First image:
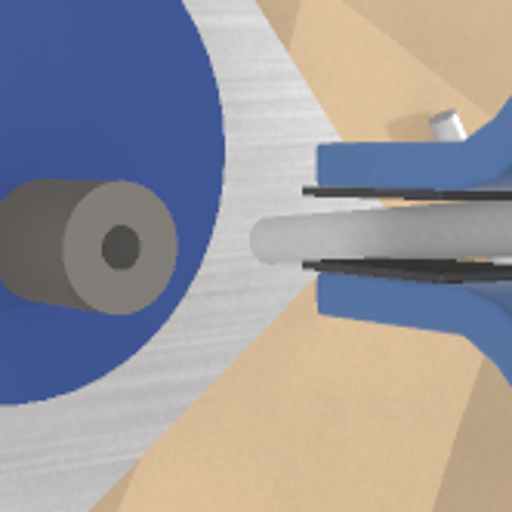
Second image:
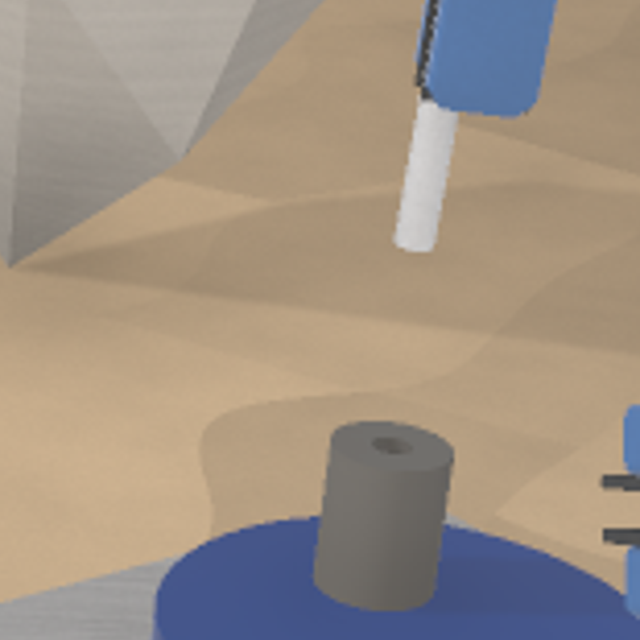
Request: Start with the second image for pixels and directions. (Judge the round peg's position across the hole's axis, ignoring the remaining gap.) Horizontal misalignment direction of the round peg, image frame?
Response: left
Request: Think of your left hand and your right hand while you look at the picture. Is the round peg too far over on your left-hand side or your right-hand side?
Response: It's too far over on the left-hand side.
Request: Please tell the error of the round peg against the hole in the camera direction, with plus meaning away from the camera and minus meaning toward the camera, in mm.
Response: -2 mm
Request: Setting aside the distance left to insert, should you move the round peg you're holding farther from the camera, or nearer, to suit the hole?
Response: Farther
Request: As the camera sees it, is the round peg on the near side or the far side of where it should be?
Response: the near side
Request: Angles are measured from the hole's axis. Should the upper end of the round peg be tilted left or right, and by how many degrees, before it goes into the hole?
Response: Left, 2 degrees
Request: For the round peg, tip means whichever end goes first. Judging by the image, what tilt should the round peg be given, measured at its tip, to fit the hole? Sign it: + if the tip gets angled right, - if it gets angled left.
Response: 2°
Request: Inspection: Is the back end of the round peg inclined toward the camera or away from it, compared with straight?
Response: The back end is inclined 4° toward the camera.
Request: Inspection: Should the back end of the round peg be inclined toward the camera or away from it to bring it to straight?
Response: The back end should be inclined 4° away from the camera.
